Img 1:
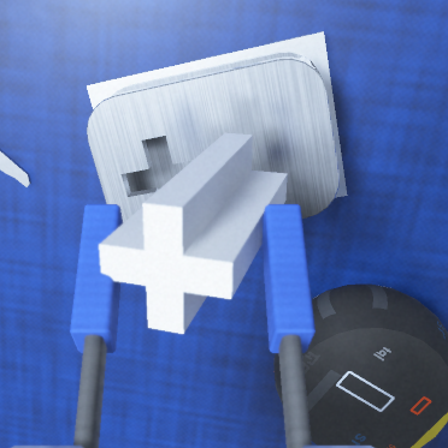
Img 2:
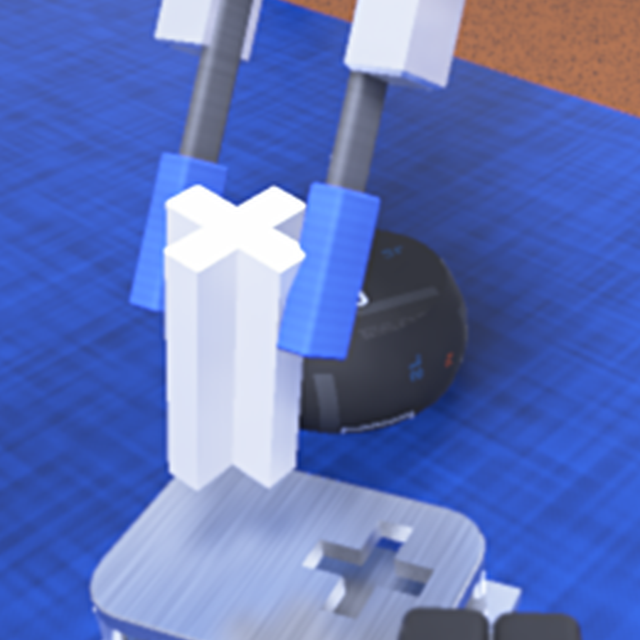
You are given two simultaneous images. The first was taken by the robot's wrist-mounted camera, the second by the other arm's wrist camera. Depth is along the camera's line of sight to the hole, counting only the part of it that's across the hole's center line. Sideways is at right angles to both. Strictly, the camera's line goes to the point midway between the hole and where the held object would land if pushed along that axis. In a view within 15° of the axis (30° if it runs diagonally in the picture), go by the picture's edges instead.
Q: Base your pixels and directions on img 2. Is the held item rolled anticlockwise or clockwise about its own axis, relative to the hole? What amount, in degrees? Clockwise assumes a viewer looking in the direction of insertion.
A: 13.0 degrees clockwise
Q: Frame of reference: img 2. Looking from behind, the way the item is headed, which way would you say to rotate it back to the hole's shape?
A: Counterclockwise.
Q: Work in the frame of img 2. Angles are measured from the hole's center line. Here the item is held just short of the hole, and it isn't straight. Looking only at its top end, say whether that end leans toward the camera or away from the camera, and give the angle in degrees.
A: Toward the camera, 7.7°
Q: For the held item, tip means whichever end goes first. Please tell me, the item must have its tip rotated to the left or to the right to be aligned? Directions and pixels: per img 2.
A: To the right.
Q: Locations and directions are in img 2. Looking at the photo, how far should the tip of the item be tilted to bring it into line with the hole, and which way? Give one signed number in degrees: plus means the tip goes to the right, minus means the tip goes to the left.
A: 8.6°
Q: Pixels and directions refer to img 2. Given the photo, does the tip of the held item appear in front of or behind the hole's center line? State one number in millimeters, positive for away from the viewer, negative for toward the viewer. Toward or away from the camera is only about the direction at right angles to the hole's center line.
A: +14
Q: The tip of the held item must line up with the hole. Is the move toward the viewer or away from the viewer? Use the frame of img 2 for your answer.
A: Toward
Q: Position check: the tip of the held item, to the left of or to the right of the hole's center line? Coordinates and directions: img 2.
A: Left
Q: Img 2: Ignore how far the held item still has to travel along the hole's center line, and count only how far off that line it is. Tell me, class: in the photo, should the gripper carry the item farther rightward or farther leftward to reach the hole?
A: It should carry it farther rightward.
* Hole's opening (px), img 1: [163, 178]
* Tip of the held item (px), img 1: [237, 182]
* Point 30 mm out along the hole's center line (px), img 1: [147, 207]
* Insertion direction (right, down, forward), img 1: [0.12, -0.38, 0.92]
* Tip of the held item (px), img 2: [232, 444]
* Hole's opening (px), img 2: [368, 567]
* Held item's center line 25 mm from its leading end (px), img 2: [234, 360]
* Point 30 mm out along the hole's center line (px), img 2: [356, 467]
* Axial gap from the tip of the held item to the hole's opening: 31 mm
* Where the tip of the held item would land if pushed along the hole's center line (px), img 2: [251, 546]
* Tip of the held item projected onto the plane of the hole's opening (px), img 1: [242, 155]
